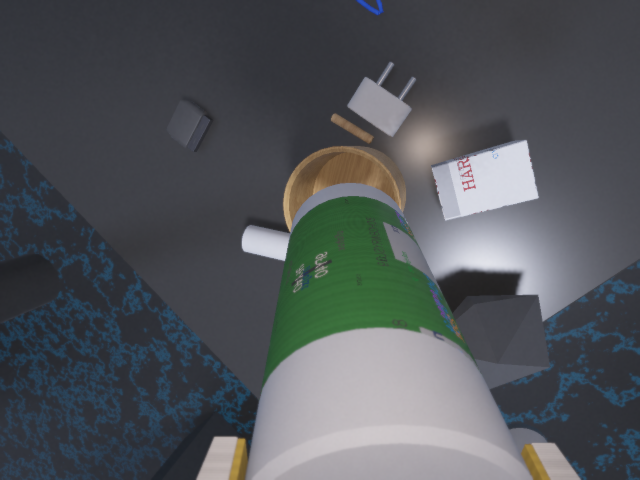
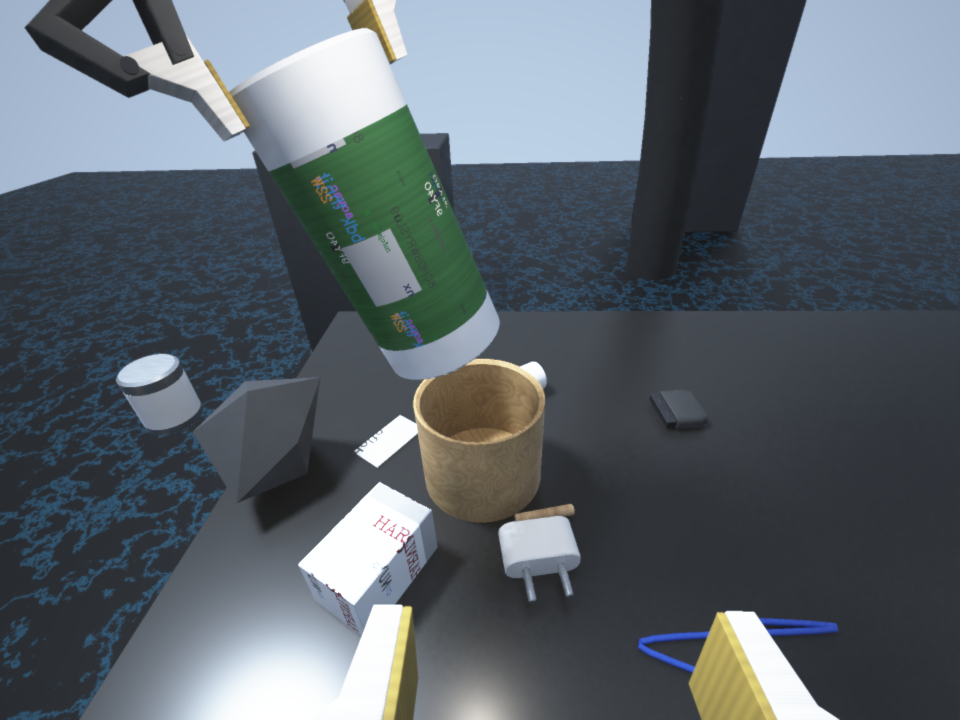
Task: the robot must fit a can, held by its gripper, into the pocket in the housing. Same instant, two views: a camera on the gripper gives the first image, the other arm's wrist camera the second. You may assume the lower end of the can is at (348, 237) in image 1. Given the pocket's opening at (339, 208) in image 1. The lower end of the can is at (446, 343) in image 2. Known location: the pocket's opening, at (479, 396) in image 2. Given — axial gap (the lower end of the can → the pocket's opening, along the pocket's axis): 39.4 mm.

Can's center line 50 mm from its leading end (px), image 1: (355, 291)
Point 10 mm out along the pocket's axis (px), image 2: (478, 383)
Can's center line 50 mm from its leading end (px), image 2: (403, 261)
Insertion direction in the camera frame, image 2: [0.03, 0.82, 0.58]
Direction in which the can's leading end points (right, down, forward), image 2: [0.37, 0.76, 0.53]
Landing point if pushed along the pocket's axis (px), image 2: (451, 399)
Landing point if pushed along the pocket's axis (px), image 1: (360, 222)

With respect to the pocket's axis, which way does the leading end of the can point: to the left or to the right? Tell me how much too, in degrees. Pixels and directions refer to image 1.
Left, 15 degrees

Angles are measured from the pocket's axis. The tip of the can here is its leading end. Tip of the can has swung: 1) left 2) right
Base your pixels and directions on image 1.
1

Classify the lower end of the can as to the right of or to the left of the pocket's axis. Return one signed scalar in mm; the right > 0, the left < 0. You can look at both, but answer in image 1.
14

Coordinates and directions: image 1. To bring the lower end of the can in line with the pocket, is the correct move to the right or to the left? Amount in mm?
Left, 14 mm

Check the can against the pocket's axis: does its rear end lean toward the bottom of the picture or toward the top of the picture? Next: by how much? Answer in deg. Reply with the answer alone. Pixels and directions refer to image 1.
Down, 13 degrees

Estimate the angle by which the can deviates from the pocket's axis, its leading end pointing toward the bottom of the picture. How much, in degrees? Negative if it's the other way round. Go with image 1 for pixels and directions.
-13

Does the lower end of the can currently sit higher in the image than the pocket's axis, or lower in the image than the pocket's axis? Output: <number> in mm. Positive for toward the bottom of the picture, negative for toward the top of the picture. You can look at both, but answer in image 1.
9

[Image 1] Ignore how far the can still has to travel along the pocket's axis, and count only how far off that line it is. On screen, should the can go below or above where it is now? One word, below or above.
above

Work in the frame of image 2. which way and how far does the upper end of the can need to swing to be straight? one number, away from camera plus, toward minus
-2°

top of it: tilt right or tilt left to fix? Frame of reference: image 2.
right

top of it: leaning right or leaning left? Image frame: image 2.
left
